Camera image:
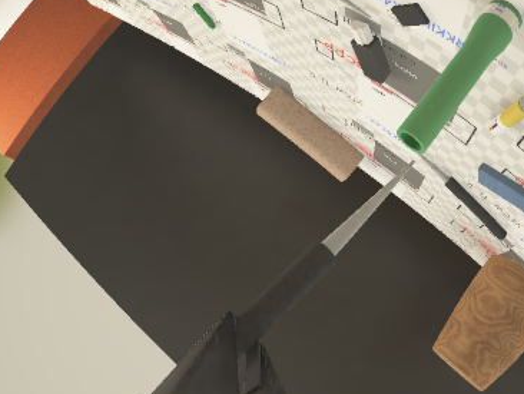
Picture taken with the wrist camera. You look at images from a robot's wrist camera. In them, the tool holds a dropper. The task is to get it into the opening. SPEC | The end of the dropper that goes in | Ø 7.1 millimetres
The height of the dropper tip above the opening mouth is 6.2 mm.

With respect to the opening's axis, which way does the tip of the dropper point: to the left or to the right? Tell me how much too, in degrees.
5 degrees right

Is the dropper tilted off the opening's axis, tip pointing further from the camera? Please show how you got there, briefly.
If it were straight, the dropper would be seen about 69° from end-on
It's seen about 59° from end-on
Its tail end leans 69 - 59 = 10° nearer to the camera, so its tip points further from the camera
Answer: Yes
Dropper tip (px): (413, 161)
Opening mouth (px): (410, 141)
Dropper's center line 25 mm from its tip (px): (375, 201)
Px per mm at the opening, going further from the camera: 0.9
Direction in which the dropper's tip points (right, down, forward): [0.72, -0.69, 0.07]
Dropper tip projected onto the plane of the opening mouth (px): (422, 150)
